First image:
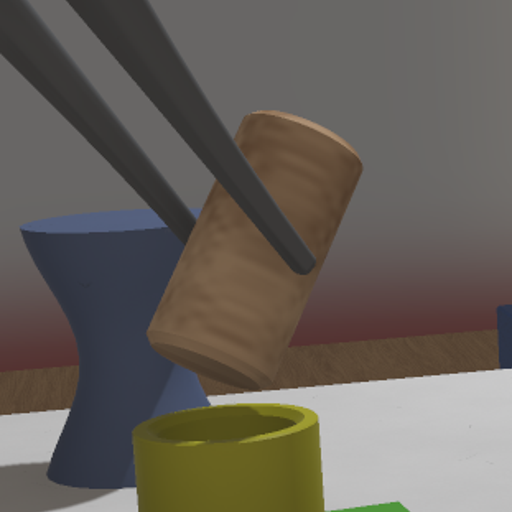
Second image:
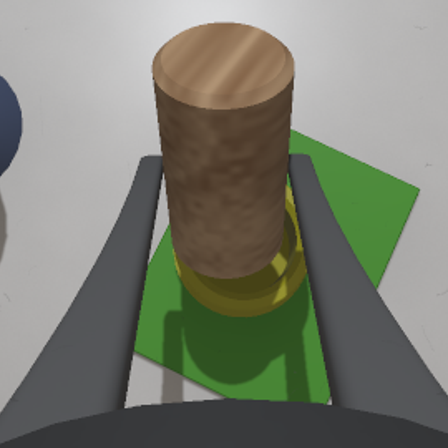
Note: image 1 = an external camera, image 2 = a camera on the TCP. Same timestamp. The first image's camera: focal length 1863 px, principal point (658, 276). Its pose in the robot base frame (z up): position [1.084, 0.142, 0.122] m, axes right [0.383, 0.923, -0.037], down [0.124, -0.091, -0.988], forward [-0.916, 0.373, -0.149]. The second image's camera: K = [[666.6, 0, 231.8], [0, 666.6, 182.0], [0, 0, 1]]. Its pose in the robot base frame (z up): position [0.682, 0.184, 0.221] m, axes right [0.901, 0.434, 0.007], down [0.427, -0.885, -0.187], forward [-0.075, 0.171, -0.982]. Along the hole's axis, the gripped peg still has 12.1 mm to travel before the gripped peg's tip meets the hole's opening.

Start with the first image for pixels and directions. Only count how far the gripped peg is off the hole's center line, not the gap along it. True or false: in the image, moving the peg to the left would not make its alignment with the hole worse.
False
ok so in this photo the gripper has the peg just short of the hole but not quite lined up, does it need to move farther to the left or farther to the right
farther to the right
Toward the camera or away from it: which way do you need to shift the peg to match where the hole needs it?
Toward
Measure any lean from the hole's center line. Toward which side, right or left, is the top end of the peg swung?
right
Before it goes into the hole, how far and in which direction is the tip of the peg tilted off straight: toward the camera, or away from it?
21° toward the camera
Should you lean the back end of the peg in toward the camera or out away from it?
toward
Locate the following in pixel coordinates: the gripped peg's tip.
(205, 366)
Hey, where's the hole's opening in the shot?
(226, 422)
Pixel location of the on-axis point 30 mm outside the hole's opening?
(216, 287)
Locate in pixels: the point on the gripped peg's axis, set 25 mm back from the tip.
(250, 264)
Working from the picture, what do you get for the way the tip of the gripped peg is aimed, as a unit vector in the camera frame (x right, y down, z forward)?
[-0.33, 0.90, -0.29]
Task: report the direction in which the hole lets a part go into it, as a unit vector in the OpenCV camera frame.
[0.04, 0.99, 0.15]
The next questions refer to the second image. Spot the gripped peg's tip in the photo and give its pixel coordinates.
(227, 238)
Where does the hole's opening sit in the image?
(243, 239)
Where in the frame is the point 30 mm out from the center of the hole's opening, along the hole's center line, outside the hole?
(247, 226)
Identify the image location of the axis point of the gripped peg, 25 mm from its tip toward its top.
(225, 170)
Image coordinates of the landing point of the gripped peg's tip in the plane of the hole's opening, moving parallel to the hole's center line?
(227, 242)
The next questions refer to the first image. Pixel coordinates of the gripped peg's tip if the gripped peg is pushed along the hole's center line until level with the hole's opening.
(209, 420)
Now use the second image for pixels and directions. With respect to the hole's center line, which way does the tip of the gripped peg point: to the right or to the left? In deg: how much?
1° right
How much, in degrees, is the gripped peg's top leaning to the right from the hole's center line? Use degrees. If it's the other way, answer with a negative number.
-1
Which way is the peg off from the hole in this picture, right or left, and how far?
Left, 4.7 mm
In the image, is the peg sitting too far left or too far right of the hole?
Left
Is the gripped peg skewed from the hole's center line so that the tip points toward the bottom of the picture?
yes
